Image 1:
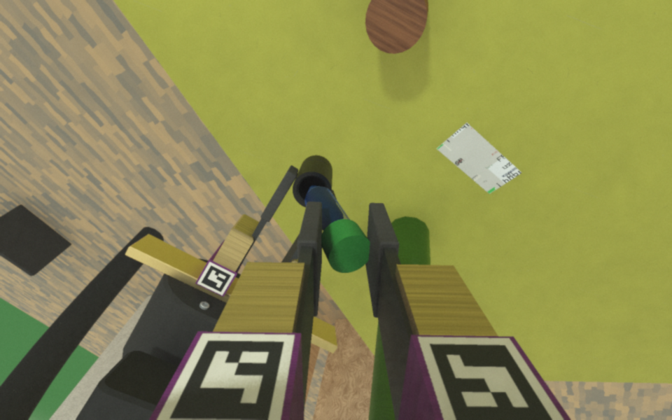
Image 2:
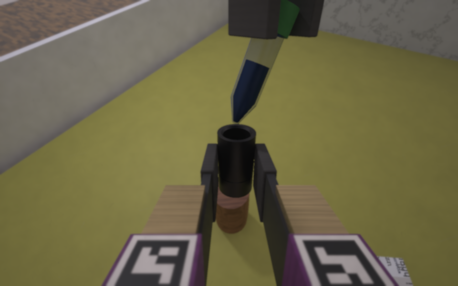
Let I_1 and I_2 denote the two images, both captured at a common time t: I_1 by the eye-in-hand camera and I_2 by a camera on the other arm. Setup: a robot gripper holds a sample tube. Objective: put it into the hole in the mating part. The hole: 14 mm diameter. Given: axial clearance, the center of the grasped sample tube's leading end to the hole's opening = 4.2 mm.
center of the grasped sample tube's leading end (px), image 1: (312, 188)
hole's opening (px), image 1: (312, 190)
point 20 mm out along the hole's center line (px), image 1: (308, 205)
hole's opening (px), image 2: (236, 132)
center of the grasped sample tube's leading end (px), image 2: (235, 122)
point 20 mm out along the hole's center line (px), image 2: (237, 94)
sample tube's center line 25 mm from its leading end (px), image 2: (253, 75)
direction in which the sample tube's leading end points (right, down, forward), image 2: [-0.33, 0.85, 0.42]
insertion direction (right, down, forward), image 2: [0.00, 0.86, 0.51]
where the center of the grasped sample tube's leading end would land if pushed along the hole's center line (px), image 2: (235, 130)
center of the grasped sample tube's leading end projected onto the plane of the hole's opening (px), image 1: (313, 186)

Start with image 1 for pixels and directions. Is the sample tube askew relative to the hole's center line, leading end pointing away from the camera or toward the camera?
toward

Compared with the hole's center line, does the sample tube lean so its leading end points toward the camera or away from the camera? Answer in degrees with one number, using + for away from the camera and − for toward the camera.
-2

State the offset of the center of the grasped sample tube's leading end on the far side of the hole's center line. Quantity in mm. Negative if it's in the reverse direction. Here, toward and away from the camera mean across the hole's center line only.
-3

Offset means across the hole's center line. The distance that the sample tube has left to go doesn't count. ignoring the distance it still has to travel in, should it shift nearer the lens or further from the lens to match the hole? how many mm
further from the lens, 3 mm

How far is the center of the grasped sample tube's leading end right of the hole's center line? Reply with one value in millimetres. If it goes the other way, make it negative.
0

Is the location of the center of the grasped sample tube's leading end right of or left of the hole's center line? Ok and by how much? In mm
0 mm

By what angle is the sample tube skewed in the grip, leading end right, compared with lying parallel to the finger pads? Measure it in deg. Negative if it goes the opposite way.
-18
